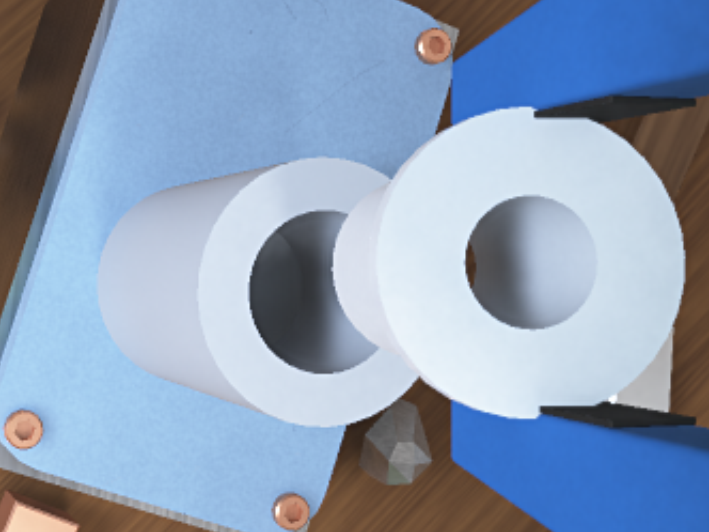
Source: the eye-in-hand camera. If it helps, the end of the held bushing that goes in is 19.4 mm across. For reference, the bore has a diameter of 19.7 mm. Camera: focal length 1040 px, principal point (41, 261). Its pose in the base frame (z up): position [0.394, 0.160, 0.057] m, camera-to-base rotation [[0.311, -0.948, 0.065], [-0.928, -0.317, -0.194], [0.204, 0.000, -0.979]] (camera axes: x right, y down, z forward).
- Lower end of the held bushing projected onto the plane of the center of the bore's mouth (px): (350, 266)
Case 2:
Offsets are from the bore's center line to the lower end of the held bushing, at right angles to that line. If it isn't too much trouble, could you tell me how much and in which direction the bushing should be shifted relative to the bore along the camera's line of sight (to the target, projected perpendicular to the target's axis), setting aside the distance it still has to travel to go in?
3.2 mm toward the camera
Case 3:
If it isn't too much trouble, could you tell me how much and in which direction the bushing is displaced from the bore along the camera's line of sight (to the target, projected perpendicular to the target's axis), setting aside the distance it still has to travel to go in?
3.2 mm away from the camera
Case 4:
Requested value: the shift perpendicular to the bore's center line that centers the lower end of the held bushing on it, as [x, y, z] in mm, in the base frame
[-3.9, 2.1, 0.0]
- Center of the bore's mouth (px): (325, 292)
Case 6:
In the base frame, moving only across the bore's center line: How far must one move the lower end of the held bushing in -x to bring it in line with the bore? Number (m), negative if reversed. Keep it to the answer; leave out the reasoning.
0.0039
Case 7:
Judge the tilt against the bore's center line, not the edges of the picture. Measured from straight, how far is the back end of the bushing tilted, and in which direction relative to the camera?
10°, toward the camera
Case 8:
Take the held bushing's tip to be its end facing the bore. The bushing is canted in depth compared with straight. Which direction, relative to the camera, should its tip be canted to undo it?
Toward the camera
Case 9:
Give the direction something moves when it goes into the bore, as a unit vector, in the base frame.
[0.00, 0.00, -1.00]
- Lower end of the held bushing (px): (423, 267)
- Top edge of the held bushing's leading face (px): (425, 176)
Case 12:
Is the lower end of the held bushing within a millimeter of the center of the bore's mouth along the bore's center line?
No
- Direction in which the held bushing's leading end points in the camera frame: [-0.03, 0.02, 1.00]
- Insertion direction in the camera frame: [-0.20, 0.00, 0.98]
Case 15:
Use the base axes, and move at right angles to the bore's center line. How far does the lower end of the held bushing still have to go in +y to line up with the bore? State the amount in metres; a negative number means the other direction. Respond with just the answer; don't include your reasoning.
0.0021
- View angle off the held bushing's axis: 22°
